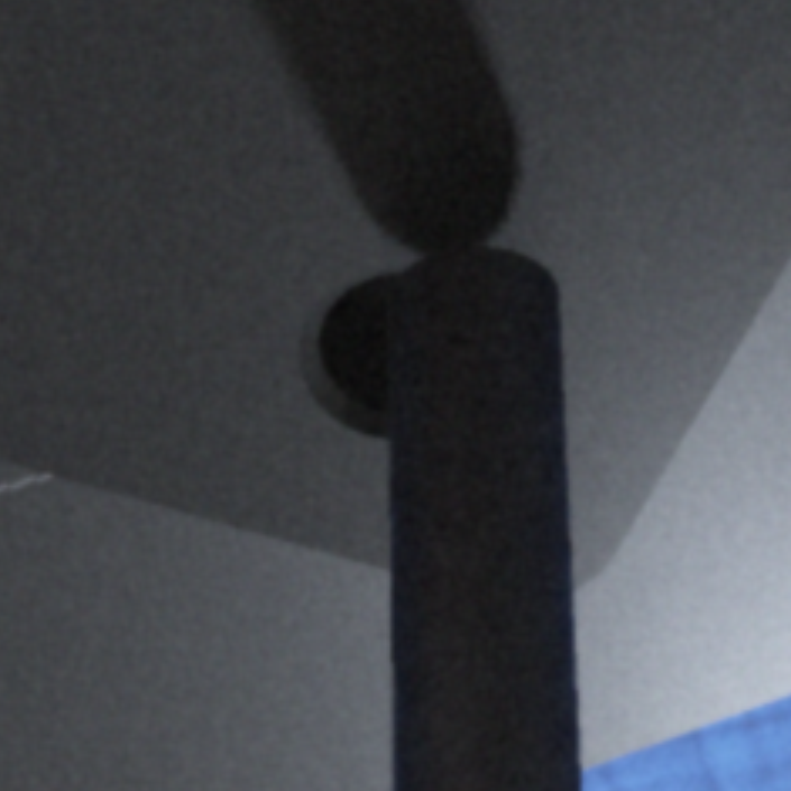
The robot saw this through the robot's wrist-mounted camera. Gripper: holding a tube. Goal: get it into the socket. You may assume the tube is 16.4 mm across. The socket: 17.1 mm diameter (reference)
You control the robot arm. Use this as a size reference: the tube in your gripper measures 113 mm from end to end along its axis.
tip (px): (473, 301)
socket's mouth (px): (402, 356)
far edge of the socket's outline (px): (405, 425)
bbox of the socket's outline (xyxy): [318, 284, 487, 425]
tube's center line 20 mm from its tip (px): (478, 483)
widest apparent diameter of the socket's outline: 170 px
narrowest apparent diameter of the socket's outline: 140 px
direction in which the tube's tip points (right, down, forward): [-0.01, -0.93, 0.36]
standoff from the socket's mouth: 7 mm
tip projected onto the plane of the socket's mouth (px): (471, 256)

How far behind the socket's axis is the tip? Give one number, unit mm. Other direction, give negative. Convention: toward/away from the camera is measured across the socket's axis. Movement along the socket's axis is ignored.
-11

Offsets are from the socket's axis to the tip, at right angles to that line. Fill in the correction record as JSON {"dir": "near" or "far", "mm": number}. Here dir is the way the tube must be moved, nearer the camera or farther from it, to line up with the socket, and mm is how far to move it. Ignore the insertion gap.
{"dir": "far", "mm": 11}

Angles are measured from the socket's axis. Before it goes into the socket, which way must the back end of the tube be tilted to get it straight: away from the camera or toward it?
The back end must be tilted 18° toward the camera.

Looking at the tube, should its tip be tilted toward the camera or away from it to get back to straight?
away
